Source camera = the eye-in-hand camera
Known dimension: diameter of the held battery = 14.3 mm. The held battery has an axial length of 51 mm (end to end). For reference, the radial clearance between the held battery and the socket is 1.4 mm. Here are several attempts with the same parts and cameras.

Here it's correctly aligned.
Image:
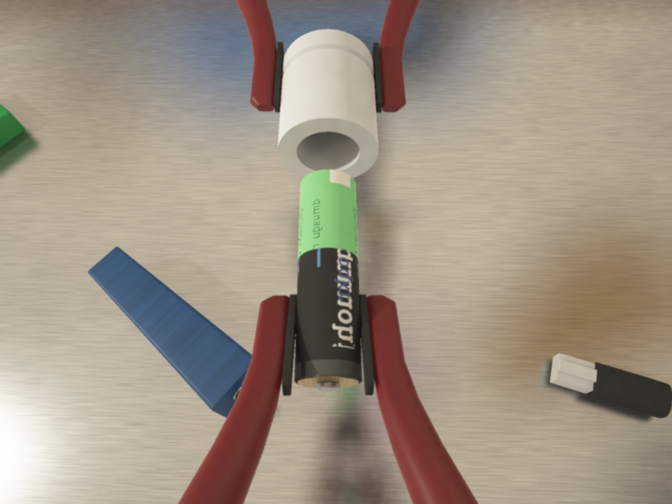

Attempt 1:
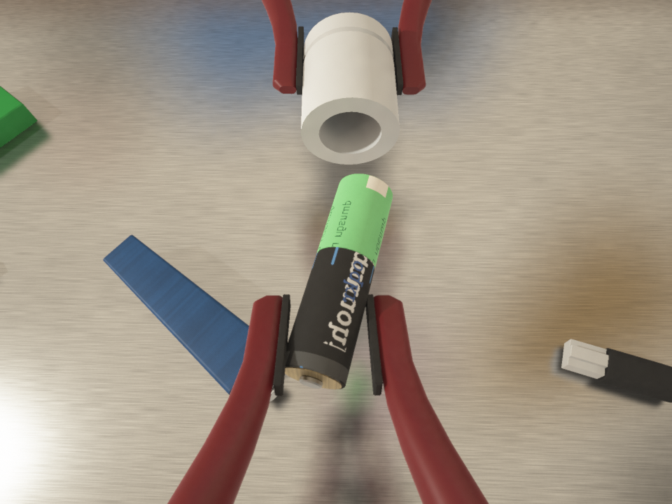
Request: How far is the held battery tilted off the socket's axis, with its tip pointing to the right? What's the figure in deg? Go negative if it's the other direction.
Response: 15
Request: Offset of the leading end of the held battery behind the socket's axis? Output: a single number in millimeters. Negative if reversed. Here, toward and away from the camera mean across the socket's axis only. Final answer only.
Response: 2

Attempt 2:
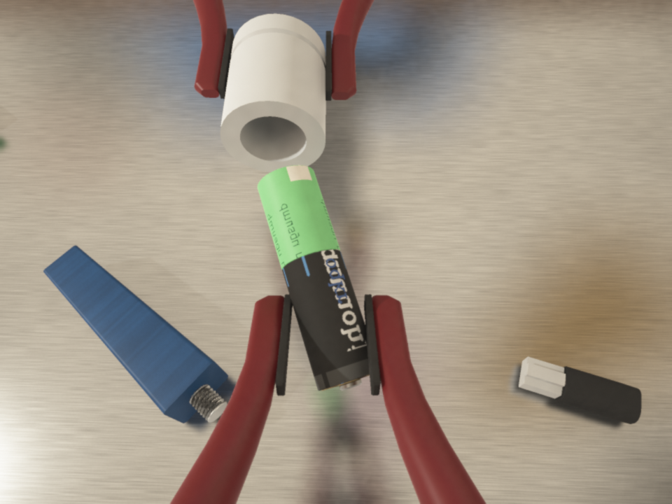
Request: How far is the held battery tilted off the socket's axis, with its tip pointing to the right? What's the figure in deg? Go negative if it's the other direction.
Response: -19
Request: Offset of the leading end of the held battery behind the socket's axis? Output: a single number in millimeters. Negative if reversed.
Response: -1
